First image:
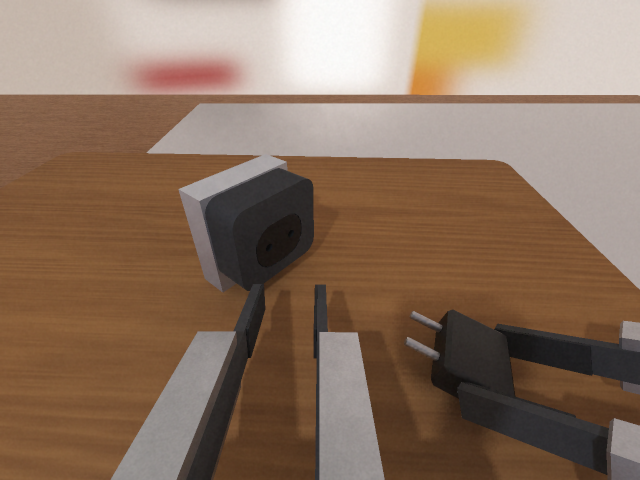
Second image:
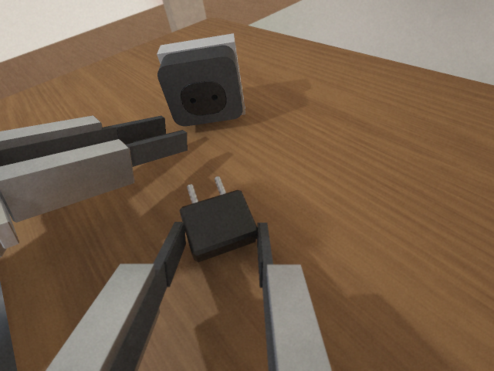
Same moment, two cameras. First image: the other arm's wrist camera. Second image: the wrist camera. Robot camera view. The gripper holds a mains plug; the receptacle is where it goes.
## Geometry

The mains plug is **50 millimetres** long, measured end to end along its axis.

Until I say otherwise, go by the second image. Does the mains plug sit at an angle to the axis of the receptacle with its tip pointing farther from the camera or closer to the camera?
closer

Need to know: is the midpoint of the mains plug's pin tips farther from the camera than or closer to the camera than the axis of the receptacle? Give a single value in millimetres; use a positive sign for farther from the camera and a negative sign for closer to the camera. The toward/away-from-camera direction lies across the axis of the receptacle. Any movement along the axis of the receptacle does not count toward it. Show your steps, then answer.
The second image: tip at (203, 181), receptacle at (203, 99)
The first image: tip at (408, 326), receptacle at (280, 240)
Let g be the gap along the axis, d the offset away from the second image's camera, and s the offset to the right in the second image
s ≈ 5.0 mm
In the second image it looks 53.3 mm out along the axis: 0.49 g + 0.87 d - 0.02 s = 53.3
In the first image it looks 77.6 mm out along the axis: 0.8 g + 0.31 d + 0.51 s = 77.6
Solving: g = 89.6 mm, d = 10.9 mm
Final answer: 10.9

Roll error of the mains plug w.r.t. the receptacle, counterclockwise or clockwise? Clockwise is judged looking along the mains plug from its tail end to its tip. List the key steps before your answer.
Across its tip, its midline runs from (186, 186) to (219, 177)
Matched to the receptacle, that would run from (187, 187) to (219, 175)
So it's rolled about 7° clockwise
Final answer: clockwise

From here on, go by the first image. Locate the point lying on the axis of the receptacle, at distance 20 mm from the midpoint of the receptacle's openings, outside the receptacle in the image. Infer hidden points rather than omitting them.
(304, 253)

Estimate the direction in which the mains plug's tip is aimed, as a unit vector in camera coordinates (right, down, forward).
[-0.89, -0.43, 0.15]

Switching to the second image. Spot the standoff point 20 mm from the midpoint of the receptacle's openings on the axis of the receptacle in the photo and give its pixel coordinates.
(202, 111)

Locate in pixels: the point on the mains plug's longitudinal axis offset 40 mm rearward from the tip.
(222, 234)

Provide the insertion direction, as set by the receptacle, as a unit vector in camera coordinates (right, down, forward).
[-0.06, -0.71, 0.70]

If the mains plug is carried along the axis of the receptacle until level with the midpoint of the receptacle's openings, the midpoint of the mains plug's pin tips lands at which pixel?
(208, 111)

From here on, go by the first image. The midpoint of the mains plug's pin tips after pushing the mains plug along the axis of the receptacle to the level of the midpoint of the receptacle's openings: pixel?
(283, 254)
